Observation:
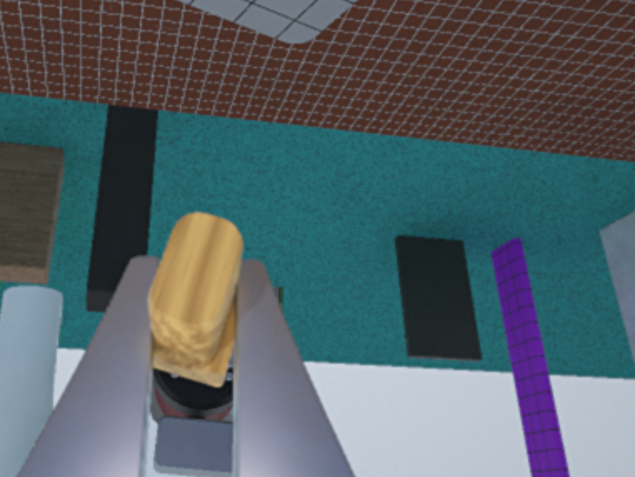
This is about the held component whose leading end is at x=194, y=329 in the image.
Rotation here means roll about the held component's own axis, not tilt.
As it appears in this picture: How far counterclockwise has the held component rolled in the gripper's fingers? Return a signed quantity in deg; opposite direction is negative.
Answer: -15
